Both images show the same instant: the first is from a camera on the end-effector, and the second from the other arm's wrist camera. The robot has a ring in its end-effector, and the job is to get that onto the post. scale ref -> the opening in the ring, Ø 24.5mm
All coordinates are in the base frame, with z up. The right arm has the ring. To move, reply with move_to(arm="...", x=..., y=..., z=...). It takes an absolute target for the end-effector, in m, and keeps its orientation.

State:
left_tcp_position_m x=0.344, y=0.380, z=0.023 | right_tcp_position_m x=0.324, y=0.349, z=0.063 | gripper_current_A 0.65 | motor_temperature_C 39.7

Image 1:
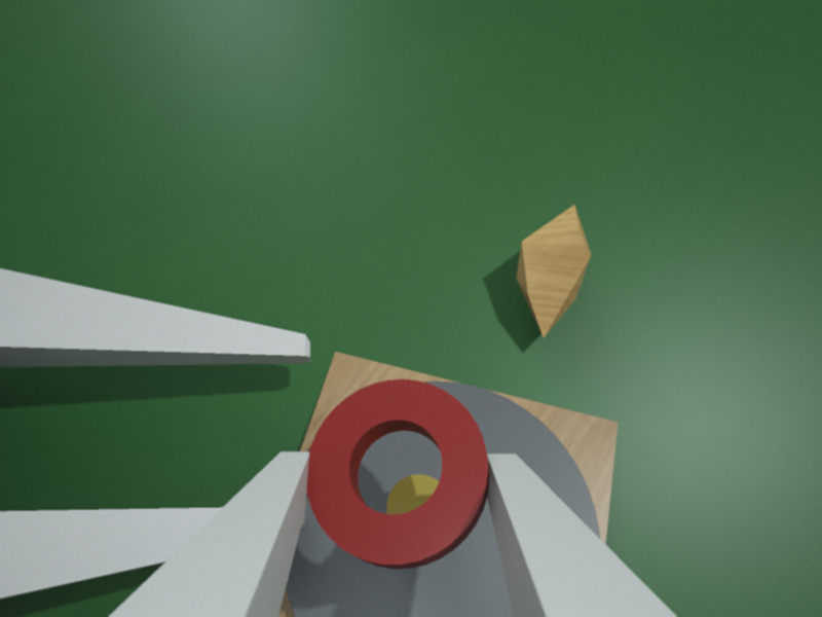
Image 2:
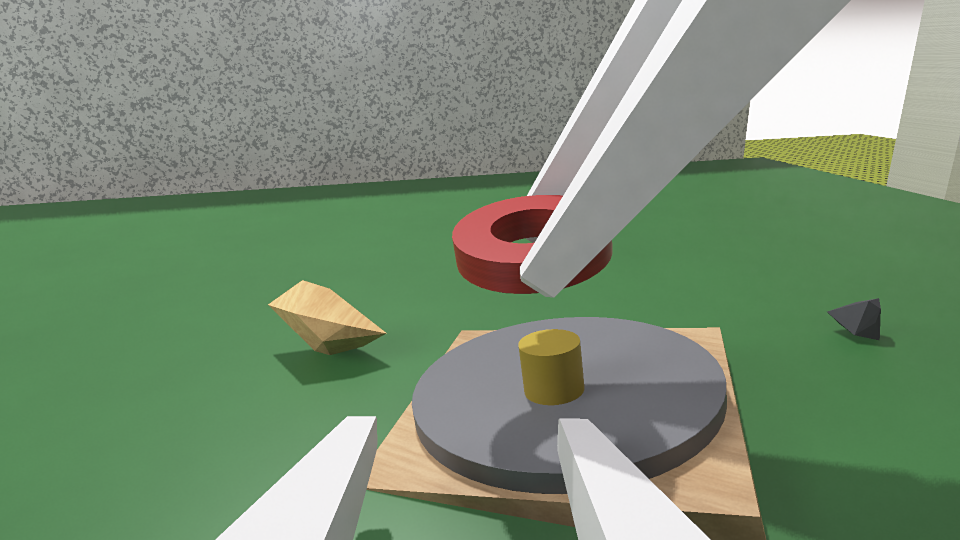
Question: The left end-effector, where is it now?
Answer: x=0.344, y=0.380, z=0.023

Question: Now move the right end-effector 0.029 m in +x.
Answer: move_to(arm="right", x=0.353, y=0.349, z=0.063)

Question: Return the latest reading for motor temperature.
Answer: 39.7 C
